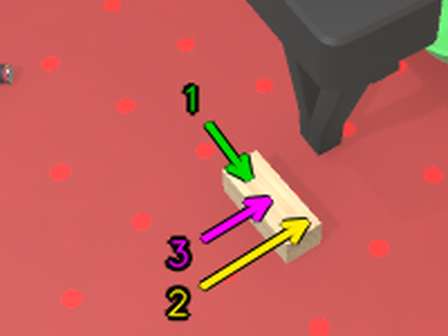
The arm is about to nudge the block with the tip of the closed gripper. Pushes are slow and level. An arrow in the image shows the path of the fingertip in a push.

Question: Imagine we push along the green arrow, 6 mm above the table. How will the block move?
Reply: It slides along with almost no turn.
